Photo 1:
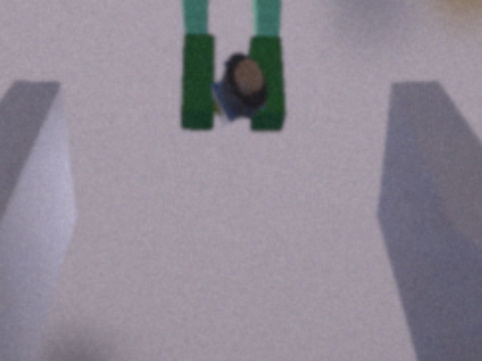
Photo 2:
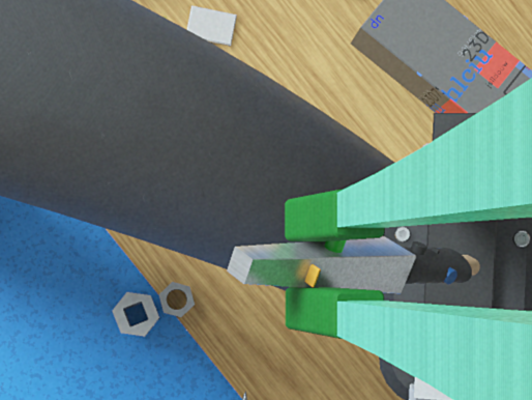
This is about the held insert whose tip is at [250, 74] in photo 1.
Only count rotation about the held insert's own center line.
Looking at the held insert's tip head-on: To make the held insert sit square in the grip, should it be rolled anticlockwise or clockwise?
clockwise
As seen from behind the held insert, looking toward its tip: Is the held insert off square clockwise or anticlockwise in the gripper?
clockwise
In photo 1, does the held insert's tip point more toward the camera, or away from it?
toward
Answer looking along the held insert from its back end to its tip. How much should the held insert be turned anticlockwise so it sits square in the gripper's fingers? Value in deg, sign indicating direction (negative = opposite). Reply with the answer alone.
+26.7
